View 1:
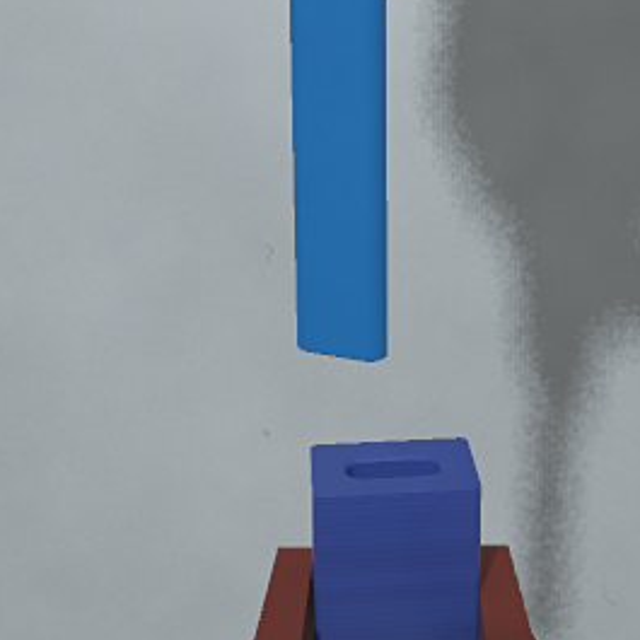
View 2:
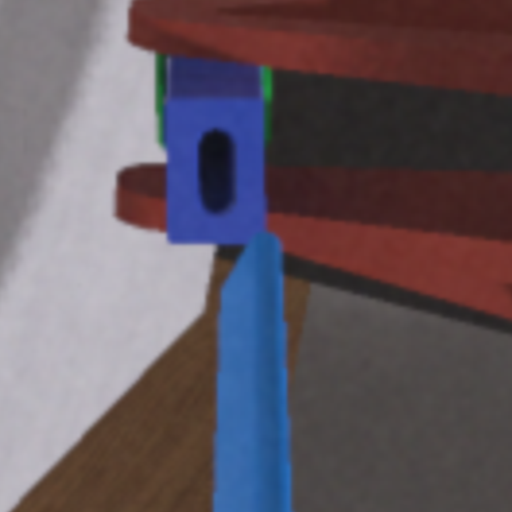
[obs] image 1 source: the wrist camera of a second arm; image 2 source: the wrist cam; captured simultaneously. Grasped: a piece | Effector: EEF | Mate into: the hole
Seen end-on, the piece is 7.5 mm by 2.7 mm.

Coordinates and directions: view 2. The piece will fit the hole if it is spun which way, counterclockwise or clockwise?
counterclockwise
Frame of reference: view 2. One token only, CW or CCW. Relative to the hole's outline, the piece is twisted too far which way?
CW
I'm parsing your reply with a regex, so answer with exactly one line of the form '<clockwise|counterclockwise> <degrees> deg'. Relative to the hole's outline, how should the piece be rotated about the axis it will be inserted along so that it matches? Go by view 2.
counterclockwise 29 deg
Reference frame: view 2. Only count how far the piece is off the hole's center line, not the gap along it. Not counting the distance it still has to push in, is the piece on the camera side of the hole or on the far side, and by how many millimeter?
On the far side, 4.3 mm.
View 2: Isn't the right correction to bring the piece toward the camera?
Yes
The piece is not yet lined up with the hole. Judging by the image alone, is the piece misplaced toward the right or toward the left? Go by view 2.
Toward the right
